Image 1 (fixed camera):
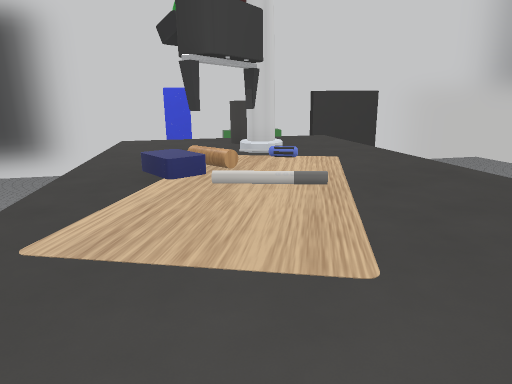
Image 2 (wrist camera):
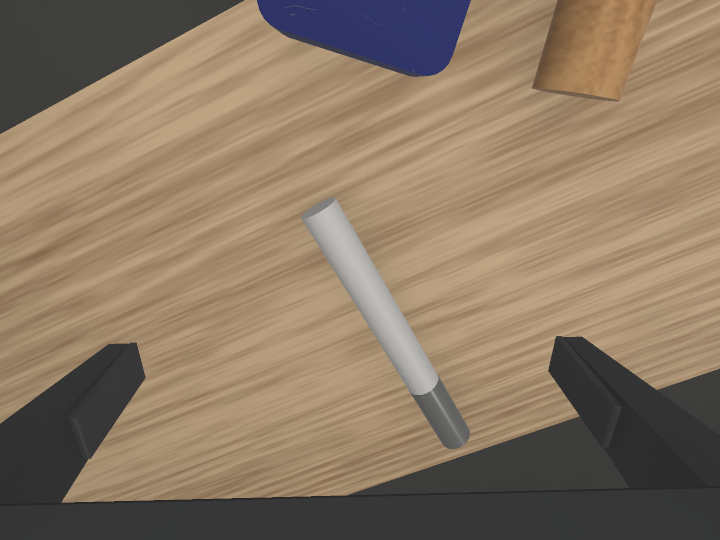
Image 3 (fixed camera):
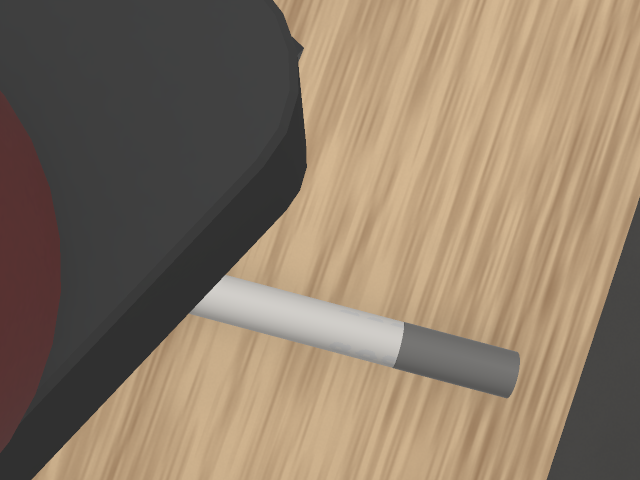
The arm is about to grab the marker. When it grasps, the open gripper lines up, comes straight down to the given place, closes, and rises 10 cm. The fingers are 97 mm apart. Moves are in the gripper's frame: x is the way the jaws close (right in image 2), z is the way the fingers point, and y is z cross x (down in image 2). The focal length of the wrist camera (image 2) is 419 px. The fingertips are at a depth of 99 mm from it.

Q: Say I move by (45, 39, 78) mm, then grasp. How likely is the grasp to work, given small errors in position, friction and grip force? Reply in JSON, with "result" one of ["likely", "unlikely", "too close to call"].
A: {"result": "too close to call"}

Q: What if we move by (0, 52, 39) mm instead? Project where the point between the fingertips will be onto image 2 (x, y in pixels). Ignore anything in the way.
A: (349, 409)

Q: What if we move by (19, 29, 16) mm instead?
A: (412, 402)

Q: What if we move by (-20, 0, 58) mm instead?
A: (292, 262)

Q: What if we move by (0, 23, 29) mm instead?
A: (349, 361)
